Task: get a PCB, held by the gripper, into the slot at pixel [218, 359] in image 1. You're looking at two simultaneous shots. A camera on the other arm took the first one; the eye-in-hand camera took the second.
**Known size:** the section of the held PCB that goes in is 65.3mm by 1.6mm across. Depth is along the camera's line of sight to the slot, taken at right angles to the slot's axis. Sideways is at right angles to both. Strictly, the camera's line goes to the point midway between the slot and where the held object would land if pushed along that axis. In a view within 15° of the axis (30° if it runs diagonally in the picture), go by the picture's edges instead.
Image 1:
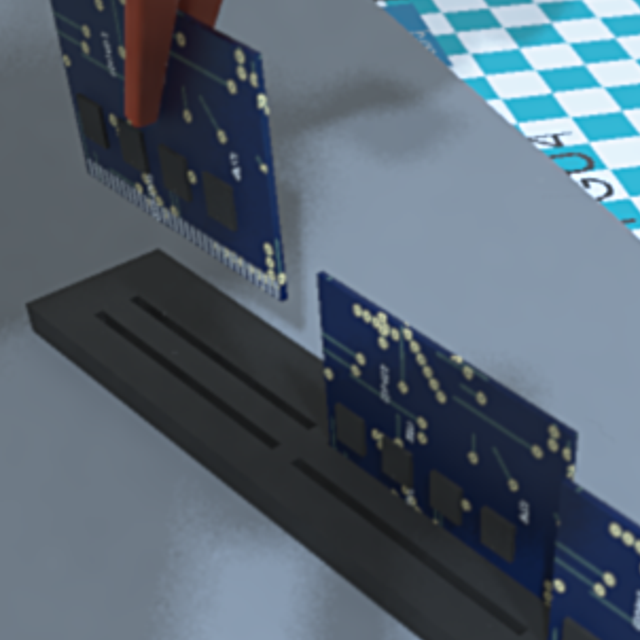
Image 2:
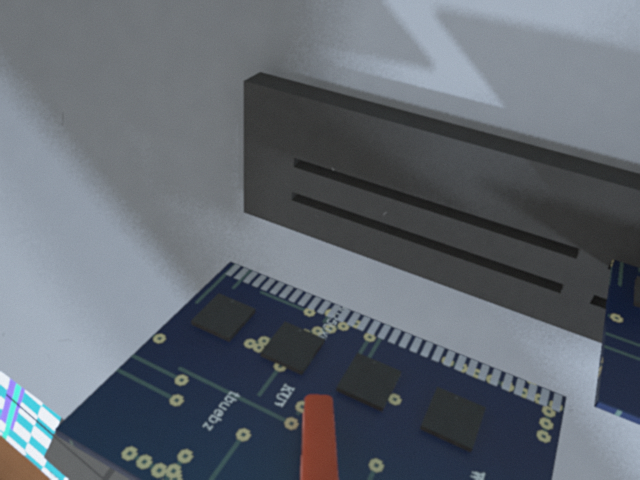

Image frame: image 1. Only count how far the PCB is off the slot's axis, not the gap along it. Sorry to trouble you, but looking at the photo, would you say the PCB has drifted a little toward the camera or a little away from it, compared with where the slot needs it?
toward

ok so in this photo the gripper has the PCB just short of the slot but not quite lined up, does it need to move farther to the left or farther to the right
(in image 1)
farther to the right

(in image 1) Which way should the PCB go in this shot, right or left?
It should go right.
